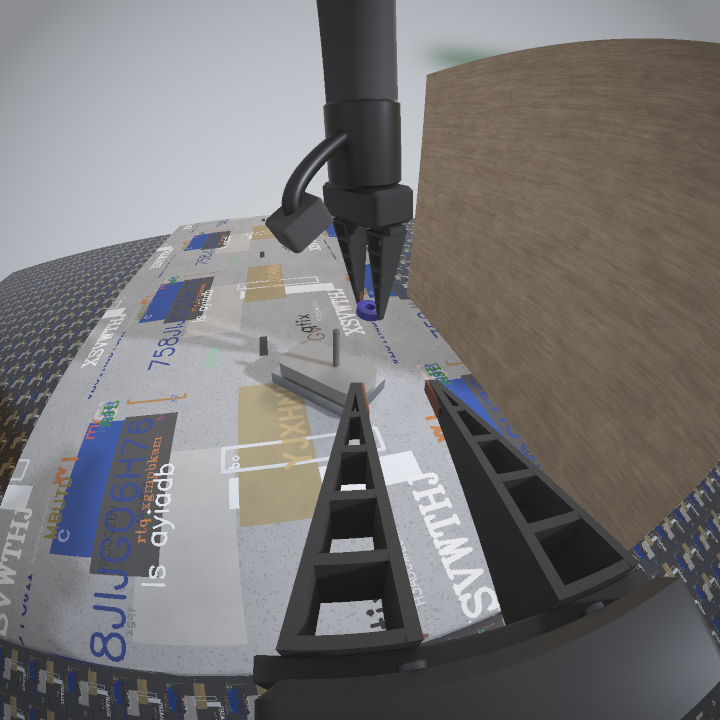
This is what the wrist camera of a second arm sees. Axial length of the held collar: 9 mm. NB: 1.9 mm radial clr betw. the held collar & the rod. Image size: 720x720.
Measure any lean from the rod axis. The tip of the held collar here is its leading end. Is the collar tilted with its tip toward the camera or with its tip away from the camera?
It's tilted 7° with its tip away from the camera.
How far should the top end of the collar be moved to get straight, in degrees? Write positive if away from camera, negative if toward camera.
+7°
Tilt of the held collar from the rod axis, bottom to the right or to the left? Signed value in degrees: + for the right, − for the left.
-5
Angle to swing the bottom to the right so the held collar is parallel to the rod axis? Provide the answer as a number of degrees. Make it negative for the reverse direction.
5
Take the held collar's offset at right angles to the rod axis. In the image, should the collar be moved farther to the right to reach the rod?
No
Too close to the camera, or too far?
Too far.
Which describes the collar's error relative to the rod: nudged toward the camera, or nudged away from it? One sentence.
It's nudged away from the camera.
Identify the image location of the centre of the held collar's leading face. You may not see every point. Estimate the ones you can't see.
(368, 313)
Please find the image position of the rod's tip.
(336, 329)
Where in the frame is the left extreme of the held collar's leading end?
(355, 312)
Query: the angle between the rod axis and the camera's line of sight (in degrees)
59°
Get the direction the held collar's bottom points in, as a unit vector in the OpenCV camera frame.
[-0.13, 0.73, 0.67]
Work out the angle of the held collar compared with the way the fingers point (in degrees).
11°
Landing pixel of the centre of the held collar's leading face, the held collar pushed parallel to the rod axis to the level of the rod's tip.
(368, 317)
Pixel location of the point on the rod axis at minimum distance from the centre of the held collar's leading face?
(336, 326)
